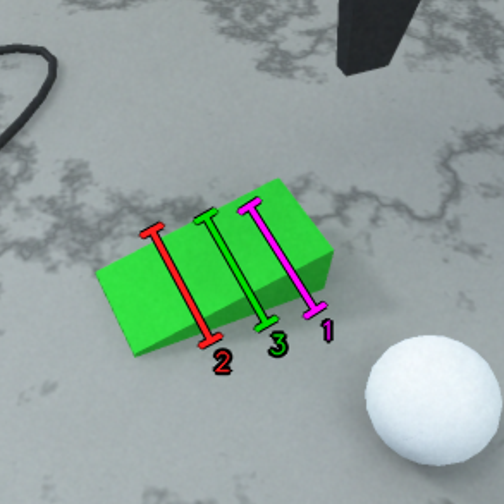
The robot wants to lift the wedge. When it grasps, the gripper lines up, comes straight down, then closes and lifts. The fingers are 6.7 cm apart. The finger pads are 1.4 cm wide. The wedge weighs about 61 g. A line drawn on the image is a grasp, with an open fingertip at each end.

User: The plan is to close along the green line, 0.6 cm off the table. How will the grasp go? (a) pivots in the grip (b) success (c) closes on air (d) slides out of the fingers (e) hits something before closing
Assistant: b
